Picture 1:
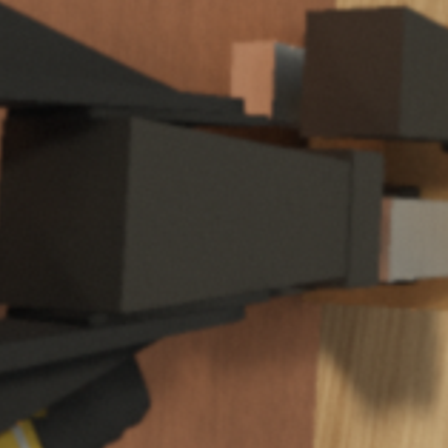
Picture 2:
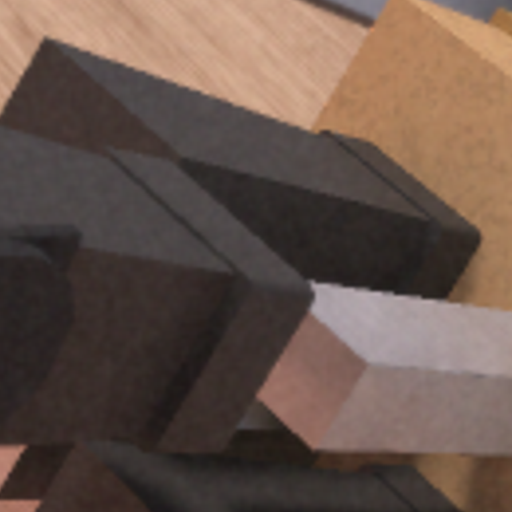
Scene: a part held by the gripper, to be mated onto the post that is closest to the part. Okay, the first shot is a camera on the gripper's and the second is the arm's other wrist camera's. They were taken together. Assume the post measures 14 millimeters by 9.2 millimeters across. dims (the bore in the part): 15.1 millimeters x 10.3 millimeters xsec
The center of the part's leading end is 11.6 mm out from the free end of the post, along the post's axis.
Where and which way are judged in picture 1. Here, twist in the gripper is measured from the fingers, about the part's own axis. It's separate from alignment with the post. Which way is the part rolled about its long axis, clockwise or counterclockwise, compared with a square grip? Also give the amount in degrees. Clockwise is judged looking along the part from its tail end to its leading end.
0 degrees
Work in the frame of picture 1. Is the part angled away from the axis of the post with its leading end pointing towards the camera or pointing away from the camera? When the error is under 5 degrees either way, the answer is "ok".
ok
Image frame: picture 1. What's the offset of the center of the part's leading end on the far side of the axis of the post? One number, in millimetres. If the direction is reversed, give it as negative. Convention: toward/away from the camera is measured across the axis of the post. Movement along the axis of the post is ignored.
-2.7
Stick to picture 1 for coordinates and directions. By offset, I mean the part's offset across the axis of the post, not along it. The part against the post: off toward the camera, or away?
toward the camera
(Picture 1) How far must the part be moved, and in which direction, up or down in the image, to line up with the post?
3.3 mm down
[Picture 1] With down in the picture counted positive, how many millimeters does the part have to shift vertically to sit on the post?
3.3 mm
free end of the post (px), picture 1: (367, 238)
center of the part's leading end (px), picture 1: (338, 218)
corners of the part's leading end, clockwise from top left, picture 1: (298, 152), (385, 152), (380, 287), (292, 283)
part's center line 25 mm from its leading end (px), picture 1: (223, 216)
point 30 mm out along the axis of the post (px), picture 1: (241, 240)
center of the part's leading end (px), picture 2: (192, 304)
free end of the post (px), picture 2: (291, 361)
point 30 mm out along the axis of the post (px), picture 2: (30, 338)
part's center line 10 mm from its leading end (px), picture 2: (104, 293)
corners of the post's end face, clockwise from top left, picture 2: (269, 274), (368, 363), (314, 451), (217, 359)
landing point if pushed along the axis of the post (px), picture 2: (283, 315)
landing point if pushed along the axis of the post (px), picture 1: (381, 219)
